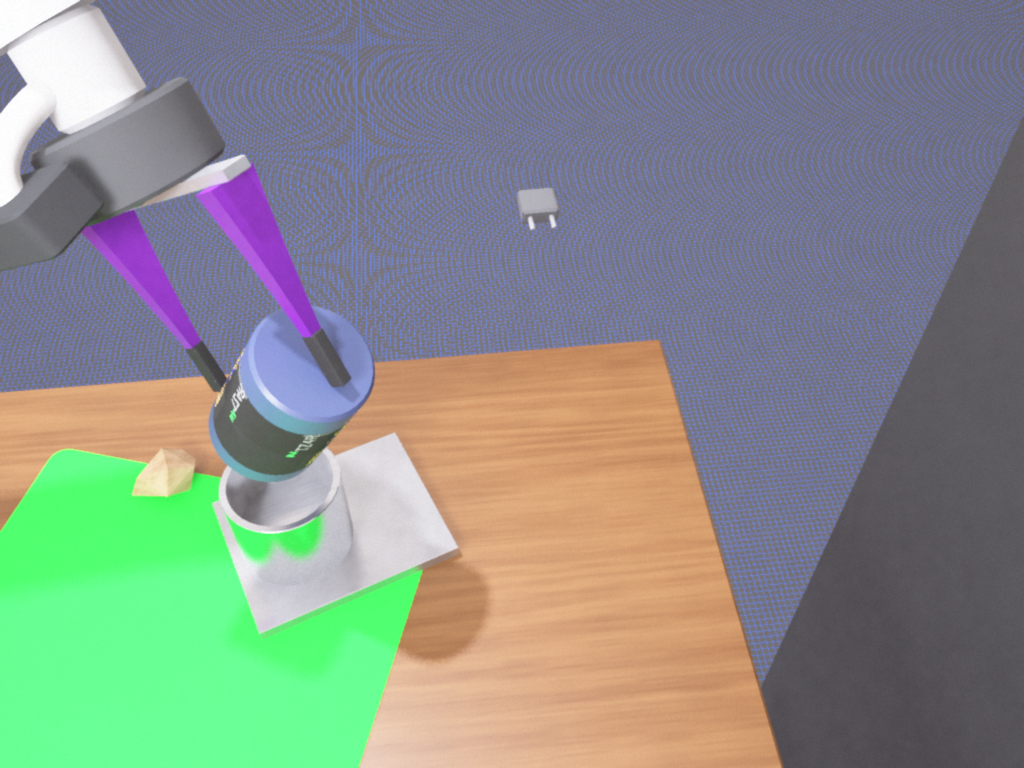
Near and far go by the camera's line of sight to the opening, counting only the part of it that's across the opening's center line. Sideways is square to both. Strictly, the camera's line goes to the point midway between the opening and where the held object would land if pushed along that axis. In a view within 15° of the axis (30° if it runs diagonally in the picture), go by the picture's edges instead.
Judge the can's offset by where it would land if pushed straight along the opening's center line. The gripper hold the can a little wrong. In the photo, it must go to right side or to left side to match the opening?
Left side

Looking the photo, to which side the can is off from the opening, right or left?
Right

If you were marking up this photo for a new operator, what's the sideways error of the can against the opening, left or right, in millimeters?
Right, 1.3 mm

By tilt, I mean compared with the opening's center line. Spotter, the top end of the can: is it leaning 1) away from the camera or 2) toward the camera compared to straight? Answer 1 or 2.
2

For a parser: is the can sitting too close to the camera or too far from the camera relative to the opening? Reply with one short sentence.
It is too close to the camera.

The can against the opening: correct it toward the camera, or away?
away

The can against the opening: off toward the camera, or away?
toward the camera

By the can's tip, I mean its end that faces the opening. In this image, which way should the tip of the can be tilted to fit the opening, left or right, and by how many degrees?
Right, 21 degrees

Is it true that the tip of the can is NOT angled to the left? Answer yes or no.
no

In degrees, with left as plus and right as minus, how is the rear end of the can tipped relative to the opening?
-21°
